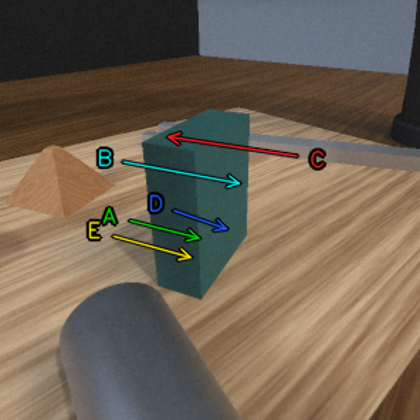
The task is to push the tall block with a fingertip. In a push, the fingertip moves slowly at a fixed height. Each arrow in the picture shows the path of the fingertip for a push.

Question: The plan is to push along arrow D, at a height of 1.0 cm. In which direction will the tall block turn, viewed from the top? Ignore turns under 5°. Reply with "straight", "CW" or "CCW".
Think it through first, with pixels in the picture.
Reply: The push goes from (173, 210) to (226, 228).
In the picture, it goes mostly right.
The center of mass is at (204, 198). Projected to the push's height, it's at (206, 242).
The push's line passes above the center of mass.
Pushing right, above the center of mass, turns it clockwise.
Answer: CW
